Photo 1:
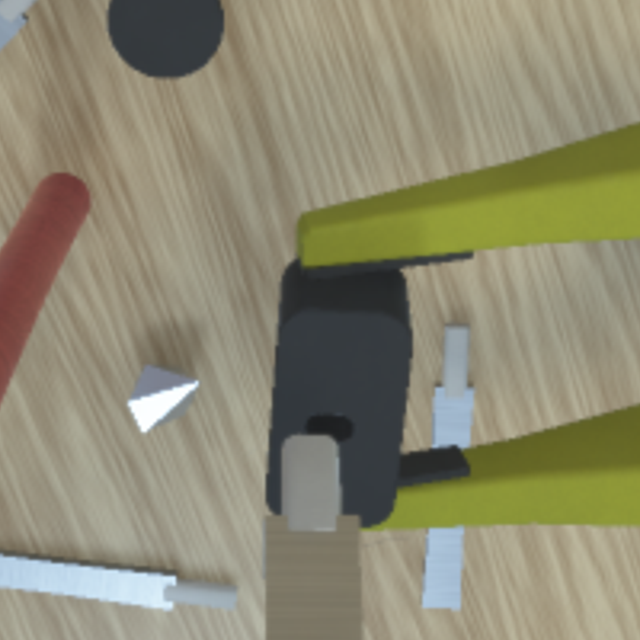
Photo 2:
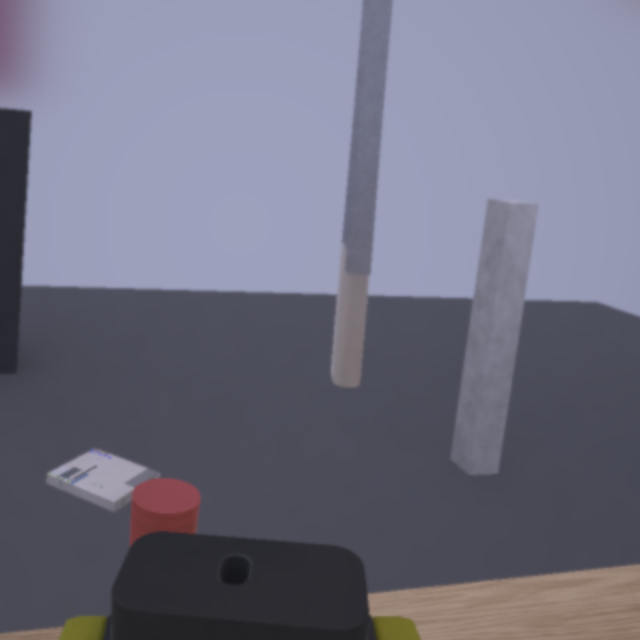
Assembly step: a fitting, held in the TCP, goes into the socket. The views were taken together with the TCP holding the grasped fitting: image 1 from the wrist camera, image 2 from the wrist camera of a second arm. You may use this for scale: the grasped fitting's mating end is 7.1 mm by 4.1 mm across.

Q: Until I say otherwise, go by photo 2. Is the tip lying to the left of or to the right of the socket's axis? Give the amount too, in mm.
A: 15.7 mm right

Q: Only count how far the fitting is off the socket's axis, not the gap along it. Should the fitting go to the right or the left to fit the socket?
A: It should go to the left.

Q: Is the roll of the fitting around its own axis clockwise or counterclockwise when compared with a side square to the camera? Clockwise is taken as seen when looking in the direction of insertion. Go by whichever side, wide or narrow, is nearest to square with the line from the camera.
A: Counterclockwise

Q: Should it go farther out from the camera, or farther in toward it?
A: Farther in toward the camera, 3.5 mm.

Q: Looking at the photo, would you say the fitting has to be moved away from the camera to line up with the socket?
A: No

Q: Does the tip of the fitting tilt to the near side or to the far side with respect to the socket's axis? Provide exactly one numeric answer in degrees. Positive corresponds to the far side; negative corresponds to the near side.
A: 1.2
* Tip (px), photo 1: x=309, y=448
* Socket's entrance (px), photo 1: x=329, y=429
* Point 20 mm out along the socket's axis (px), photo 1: x=329, y=508
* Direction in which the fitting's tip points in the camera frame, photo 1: [-0.04, -0.31, 0.95]
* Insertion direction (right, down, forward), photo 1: [-0.02, -0.34, 0.94]
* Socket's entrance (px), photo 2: x=235, y=568
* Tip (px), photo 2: x=345, y=379
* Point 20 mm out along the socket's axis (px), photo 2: x=238, y=444
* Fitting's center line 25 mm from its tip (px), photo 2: x=358, y=215
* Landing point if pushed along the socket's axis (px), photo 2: x=337, y=562
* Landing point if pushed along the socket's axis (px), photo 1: x=312, y=335

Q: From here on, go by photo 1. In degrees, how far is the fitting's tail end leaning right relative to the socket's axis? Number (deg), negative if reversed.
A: 1.3
